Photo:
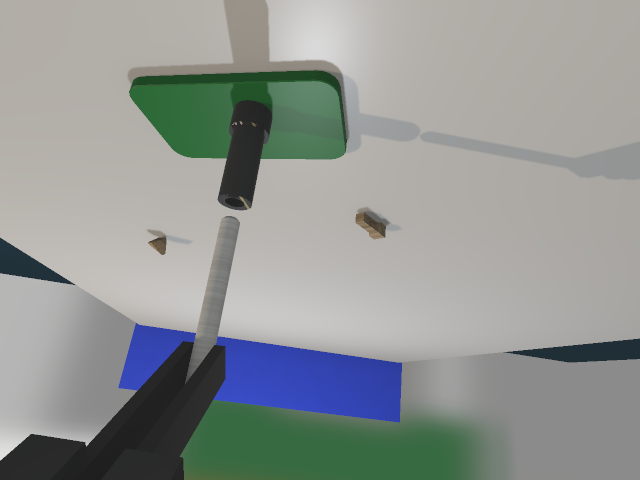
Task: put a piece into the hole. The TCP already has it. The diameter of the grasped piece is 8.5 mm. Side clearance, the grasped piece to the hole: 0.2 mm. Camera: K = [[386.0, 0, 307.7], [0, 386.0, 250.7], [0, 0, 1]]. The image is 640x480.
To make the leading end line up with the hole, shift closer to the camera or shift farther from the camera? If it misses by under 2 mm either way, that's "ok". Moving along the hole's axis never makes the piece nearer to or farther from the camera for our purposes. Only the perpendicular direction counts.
ok
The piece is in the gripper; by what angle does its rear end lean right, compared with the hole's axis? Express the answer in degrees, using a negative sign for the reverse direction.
0
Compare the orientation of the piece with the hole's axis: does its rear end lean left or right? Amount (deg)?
0°
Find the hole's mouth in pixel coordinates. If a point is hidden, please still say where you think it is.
[234, 202]
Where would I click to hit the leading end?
[231, 218]
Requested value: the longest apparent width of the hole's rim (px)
20 px
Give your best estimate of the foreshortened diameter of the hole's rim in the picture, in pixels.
8 px
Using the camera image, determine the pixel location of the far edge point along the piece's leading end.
[230, 220]
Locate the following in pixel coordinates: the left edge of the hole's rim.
[225, 200]
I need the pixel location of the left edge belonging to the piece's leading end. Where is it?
[225, 217]
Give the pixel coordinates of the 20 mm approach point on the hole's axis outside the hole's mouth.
[226, 243]
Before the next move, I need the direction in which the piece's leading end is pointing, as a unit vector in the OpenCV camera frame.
[0.12, -0.93, 0.34]
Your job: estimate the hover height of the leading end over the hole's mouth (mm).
8 mm
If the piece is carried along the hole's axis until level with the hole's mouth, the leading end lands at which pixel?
[234, 202]
